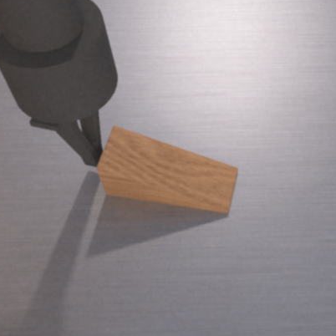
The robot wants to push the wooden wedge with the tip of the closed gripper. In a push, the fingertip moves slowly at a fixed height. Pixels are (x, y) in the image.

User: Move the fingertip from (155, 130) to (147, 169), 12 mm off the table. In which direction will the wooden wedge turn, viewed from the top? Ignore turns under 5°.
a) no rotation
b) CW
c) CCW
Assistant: c
